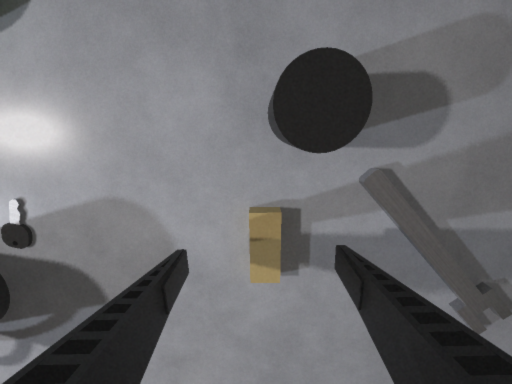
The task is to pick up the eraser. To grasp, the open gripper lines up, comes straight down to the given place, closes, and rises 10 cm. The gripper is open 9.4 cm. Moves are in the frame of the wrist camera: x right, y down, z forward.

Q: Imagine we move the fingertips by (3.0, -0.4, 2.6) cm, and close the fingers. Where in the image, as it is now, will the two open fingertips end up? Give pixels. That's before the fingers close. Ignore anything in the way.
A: (238, 244) and (363, 241)

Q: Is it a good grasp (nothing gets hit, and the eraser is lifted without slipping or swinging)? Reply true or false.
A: true

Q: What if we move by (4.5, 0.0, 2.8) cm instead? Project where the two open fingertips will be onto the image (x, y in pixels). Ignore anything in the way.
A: (258, 249) and (381, 246)

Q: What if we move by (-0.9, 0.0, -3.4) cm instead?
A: (149, 282) and (340, 277)

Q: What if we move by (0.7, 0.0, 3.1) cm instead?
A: (208, 248) and (329, 245)
